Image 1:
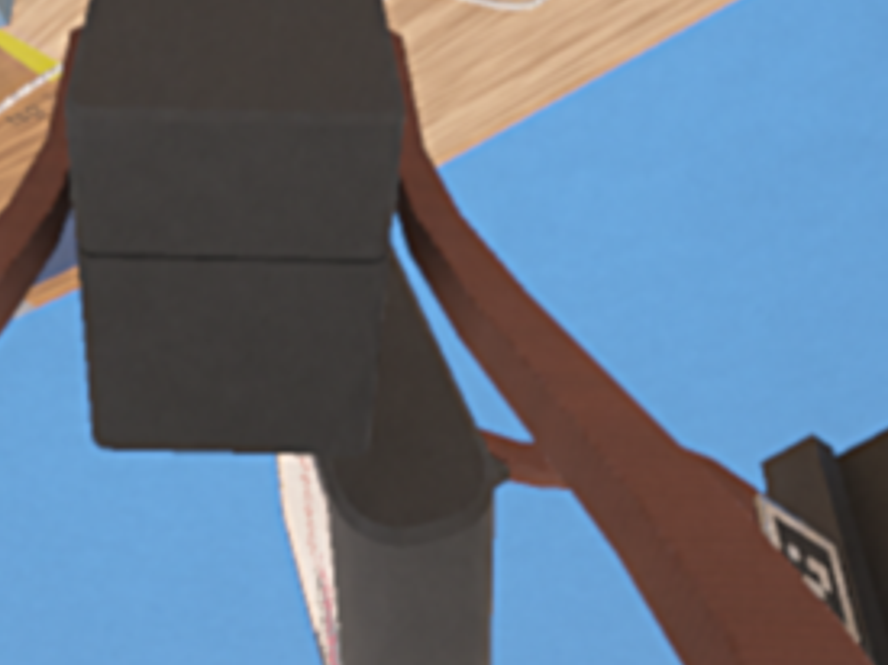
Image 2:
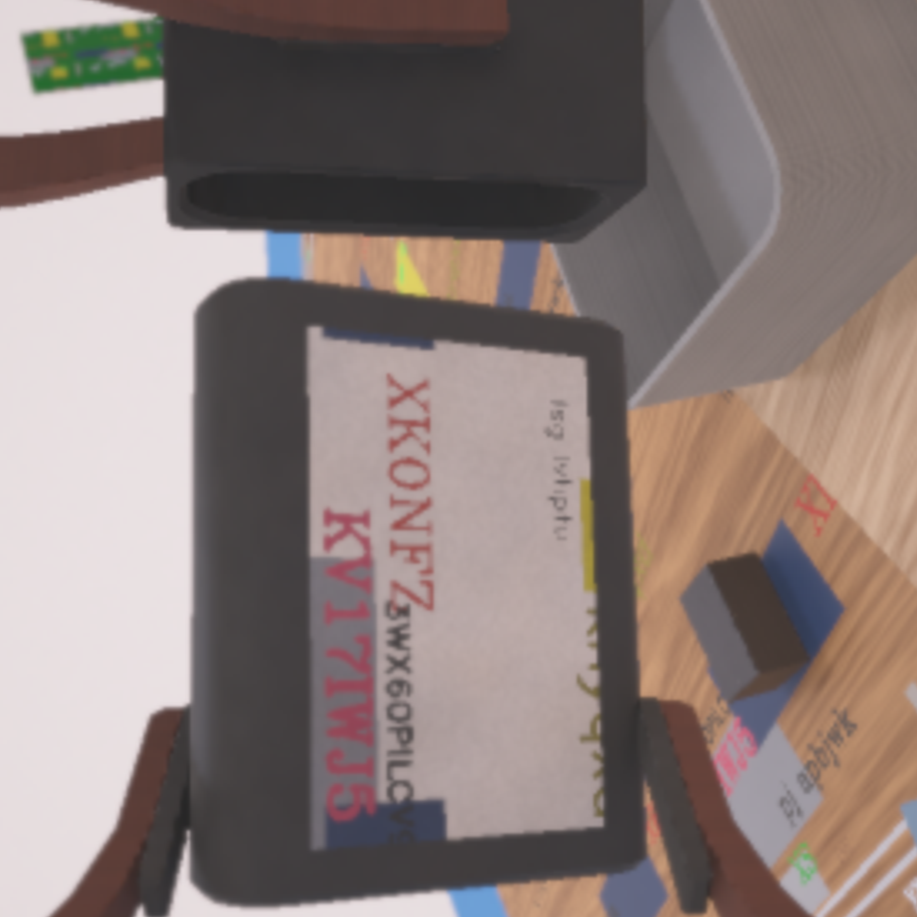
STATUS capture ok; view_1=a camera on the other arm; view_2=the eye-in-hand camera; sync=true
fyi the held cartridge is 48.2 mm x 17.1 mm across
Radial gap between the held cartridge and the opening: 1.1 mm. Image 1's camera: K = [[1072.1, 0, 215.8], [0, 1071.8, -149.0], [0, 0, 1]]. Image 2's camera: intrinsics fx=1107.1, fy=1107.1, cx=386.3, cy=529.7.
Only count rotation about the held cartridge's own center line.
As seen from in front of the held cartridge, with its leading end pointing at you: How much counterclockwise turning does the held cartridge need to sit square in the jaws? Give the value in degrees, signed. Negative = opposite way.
-25
